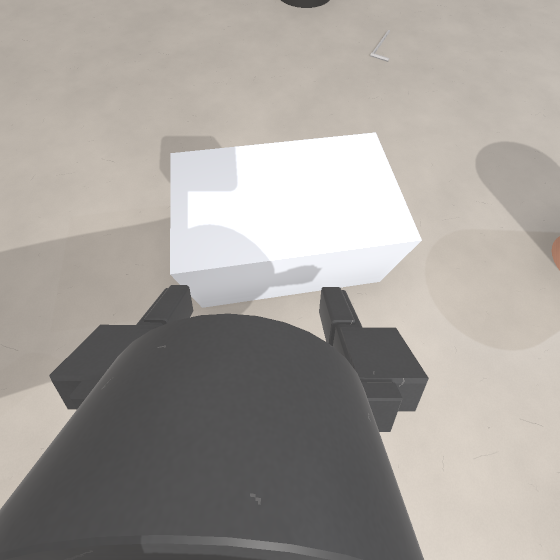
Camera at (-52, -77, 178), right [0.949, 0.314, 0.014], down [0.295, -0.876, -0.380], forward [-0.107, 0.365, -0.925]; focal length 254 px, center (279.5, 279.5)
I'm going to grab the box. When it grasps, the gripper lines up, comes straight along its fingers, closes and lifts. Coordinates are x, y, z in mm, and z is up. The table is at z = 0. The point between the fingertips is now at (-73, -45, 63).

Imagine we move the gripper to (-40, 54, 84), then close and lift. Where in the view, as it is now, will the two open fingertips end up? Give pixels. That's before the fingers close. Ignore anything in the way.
(320, 135) and (436, 137)

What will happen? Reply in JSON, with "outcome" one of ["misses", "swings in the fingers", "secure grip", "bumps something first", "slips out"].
{"outcome": "misses"}
